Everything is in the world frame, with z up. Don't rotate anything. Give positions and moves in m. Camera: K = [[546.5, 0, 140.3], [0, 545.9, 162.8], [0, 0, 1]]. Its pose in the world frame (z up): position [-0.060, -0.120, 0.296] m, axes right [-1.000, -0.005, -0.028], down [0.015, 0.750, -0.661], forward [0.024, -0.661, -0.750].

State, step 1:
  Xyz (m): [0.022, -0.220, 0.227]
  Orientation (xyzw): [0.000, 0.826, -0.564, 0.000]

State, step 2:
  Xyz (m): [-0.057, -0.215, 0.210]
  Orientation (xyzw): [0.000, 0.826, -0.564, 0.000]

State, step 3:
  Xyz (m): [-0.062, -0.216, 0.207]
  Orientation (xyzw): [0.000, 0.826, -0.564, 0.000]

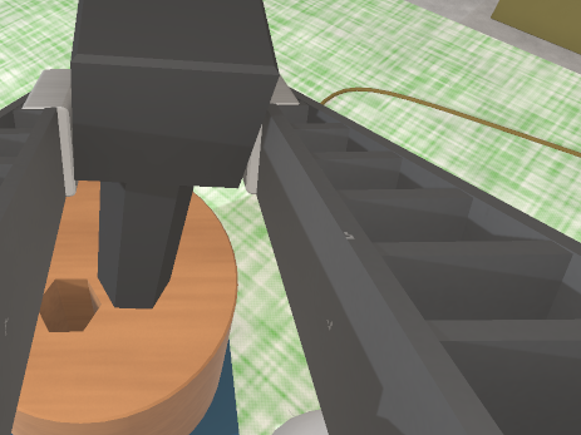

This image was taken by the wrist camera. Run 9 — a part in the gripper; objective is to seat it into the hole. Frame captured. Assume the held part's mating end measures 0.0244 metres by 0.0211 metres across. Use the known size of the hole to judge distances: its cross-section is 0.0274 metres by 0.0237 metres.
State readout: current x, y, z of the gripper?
[-0.062, -0.216, 0.207]
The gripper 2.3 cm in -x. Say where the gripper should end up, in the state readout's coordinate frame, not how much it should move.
[-0.085, -0.216, 0.207]
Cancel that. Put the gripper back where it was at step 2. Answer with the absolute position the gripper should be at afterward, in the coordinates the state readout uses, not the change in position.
[-0.057, -0.215, 0.210]
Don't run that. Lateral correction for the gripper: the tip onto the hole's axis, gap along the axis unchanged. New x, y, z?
[-0.033, -0.229, 0.207]
